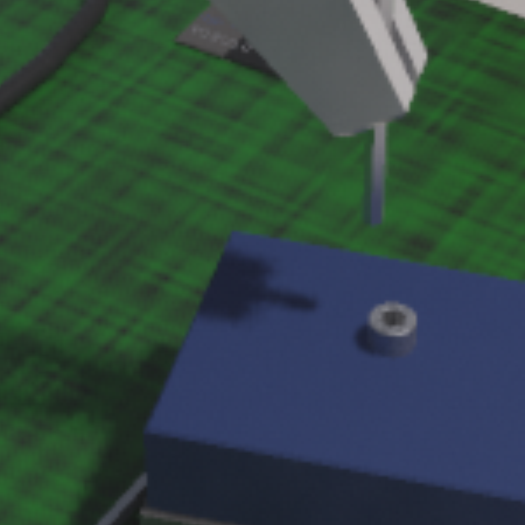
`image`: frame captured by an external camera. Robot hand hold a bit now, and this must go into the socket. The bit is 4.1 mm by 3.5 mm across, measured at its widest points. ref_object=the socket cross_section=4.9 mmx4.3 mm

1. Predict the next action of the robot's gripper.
Move the bit 4 mm right and 6 mm closer to the camera. Then slide it straight in.
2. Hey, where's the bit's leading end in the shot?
(373, 219)
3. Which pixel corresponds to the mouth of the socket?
(393, 317)
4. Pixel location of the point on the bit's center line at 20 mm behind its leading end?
(376, 130)
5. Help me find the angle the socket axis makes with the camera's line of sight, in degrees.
47
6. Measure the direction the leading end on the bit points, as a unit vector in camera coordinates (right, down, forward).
[-0.08, 0.73, 0.68]
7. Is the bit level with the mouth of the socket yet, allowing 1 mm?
no
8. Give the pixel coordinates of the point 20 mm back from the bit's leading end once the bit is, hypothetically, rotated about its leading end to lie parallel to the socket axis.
(376, 130)
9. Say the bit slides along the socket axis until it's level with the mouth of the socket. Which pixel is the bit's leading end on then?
(370, 294)
